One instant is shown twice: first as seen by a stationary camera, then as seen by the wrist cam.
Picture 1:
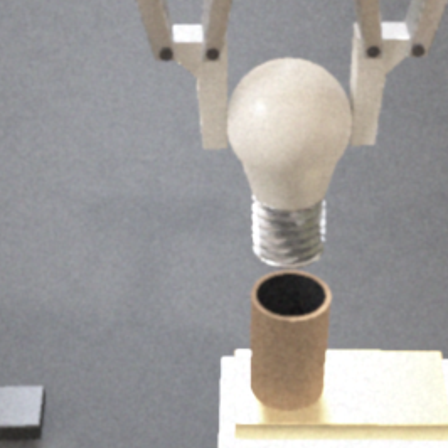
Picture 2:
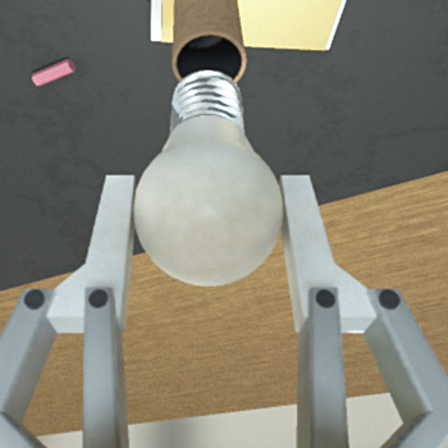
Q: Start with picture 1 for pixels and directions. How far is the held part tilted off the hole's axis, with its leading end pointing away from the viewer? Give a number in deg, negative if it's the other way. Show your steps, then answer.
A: If it were straight, the held part would be seen about 53° from end-on
It's seen about 56° from end-on
Its rear end leans 56 - 53 = 3° away from the viewer, so its leading end points toward the viewer
=> -3

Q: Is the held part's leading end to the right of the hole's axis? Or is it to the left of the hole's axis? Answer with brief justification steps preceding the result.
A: Leading end at (289, 250), hole at (291, 294)
Gap along the axis ≈ 20.9 mm
Pushed straight in, it lands at (287, 294)
Its miss has a component of 3.9 px to the left
Scale that way ≈ 2.67 px/mm
Offset = 3.9 / 2.67 = 1.5 mm
=> Left

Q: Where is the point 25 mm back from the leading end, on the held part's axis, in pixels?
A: (289, 192)

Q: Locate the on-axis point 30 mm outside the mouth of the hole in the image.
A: (294, 230)

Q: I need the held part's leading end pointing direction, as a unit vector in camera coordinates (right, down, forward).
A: [-0.03, 0.84, 0.54]

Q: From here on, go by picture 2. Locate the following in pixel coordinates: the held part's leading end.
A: (207, 98)

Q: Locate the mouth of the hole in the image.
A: (209, 63)

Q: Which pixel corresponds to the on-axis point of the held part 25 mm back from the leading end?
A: (207, 143)

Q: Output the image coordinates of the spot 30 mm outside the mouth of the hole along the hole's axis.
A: (211, 114)

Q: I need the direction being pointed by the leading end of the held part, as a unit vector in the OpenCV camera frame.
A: [0.02, -0.73, 0.68]

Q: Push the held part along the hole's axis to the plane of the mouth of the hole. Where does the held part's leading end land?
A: (205, 63)
